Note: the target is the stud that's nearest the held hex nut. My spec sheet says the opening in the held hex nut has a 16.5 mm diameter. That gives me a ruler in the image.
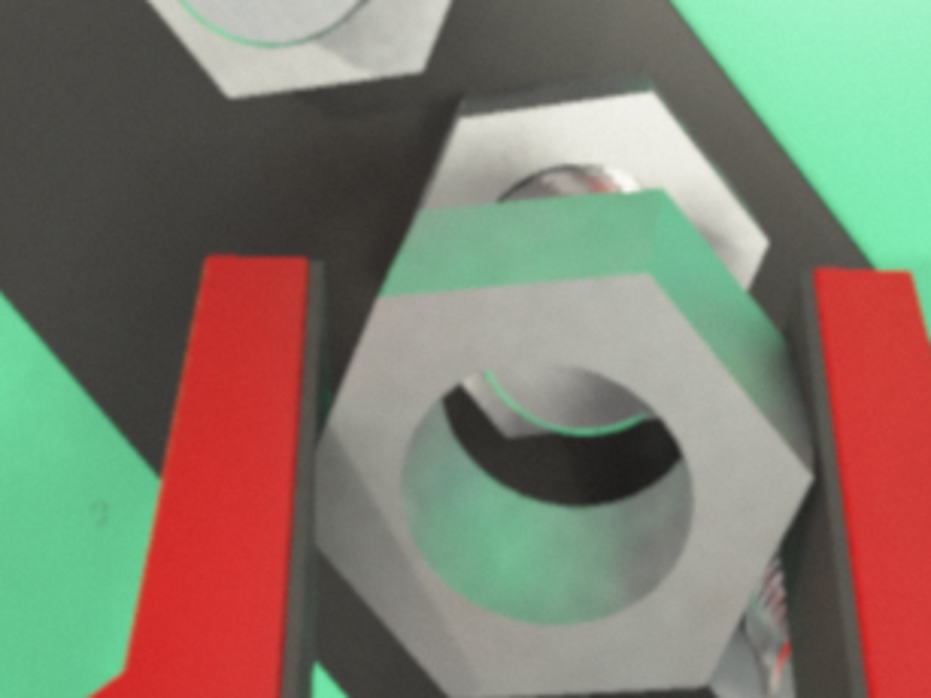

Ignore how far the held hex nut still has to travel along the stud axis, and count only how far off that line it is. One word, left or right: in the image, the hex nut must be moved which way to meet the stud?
right

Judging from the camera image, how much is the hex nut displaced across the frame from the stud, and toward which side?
1 mm toward the left

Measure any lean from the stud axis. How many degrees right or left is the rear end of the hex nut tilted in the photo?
8° left.

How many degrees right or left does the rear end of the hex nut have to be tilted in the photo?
8° right.

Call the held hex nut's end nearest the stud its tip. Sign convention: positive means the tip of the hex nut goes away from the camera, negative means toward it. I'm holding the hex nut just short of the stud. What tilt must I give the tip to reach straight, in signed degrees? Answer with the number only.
8

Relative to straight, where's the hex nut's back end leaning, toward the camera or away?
It's leaning away from the camera.
